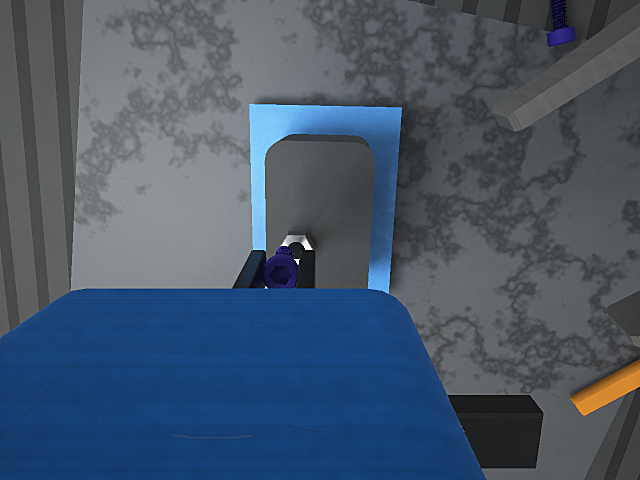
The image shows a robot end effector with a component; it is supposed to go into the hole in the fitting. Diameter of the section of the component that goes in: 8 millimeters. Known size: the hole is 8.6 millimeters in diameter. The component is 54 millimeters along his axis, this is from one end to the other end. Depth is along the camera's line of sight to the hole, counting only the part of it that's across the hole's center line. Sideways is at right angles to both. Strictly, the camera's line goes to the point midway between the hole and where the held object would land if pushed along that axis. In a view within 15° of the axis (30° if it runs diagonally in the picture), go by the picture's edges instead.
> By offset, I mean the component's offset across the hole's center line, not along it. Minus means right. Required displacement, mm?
-4.2 mm
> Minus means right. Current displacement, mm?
4.2 mm
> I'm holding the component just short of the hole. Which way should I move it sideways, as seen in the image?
Right.
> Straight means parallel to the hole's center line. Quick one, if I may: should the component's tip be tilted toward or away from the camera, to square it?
Toward
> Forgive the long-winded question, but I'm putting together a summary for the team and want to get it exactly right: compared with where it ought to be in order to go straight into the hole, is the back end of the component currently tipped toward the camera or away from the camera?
Toward
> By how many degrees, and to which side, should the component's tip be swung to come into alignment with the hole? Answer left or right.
2 degrees, right
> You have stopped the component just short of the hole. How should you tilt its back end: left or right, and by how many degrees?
Left, 2°
